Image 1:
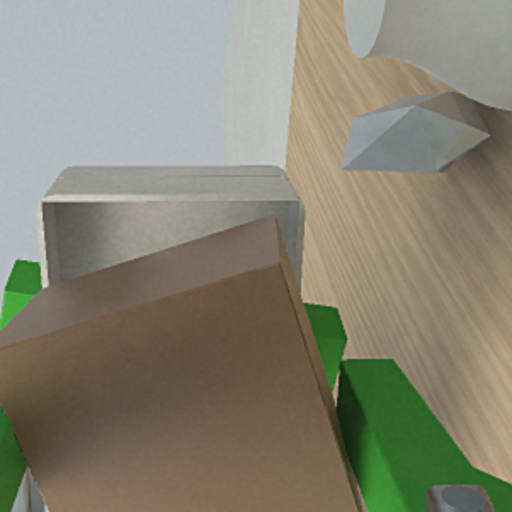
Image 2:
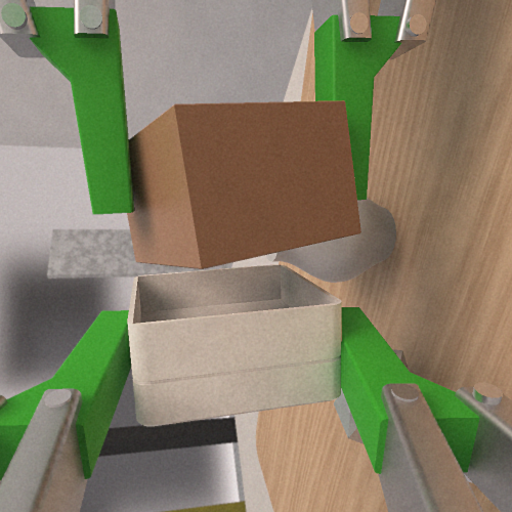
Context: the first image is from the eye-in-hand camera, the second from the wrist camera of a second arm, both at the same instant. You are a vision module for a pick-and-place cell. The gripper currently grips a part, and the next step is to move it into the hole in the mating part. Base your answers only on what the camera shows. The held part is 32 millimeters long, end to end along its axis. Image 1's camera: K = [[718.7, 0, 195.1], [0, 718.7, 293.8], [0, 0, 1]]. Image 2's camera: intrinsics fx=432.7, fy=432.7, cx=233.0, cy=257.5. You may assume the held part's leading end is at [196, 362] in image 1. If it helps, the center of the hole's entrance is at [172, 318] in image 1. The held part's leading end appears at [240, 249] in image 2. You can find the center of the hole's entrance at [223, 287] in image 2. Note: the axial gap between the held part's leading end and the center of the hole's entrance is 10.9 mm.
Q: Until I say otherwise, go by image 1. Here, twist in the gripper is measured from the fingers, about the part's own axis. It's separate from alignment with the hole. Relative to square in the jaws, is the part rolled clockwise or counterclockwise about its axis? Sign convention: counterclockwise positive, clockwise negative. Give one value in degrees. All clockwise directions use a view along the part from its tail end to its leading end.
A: 19

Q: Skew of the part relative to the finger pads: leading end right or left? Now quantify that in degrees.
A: 6 deg right
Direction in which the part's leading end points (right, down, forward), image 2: [0.15, 0.98, 0.11]

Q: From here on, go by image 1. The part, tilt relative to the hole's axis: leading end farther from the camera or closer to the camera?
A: Farther
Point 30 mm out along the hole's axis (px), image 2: [217, 175]
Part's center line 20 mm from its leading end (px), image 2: [228, 172]

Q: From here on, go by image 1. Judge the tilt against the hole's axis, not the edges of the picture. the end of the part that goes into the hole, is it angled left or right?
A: right

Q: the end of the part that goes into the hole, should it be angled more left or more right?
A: left
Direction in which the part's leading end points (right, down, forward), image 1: [0.09, -0.30, 0.95]

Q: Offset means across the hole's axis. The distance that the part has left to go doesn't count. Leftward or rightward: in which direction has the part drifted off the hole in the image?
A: Rightward

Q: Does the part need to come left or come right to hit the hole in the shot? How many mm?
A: Left, 4.4 mm
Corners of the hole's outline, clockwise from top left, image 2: [138, 276], [280, 264], [339, 302], [132, 323]
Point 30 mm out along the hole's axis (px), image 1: [169, 399]

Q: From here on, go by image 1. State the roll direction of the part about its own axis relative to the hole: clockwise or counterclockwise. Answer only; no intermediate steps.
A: Counterclockwise

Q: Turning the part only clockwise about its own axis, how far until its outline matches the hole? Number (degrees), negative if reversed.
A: 19
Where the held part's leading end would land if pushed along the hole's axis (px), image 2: [241, 289]
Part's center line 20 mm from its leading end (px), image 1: [185, 412]

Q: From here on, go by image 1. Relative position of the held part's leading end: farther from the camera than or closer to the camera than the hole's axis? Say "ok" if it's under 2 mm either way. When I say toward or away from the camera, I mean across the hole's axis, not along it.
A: Farther
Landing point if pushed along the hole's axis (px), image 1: [195, 335]
